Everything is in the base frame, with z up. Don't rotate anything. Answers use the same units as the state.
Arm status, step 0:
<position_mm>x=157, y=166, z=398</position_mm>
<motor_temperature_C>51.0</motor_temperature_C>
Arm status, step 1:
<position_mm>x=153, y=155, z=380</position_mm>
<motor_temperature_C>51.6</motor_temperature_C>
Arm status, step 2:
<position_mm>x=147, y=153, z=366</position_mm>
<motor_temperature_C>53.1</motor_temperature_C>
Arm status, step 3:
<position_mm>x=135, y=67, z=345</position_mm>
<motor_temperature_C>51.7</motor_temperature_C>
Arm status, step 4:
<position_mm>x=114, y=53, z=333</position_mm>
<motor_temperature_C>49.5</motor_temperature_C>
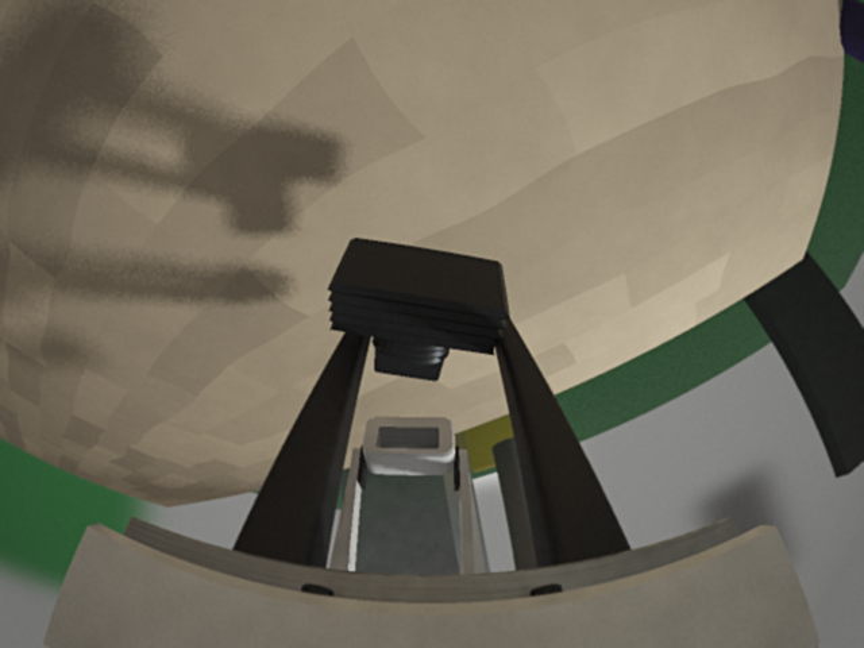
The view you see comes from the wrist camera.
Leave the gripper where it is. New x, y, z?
x=114, y=53, z=333
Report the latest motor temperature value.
49.5 C
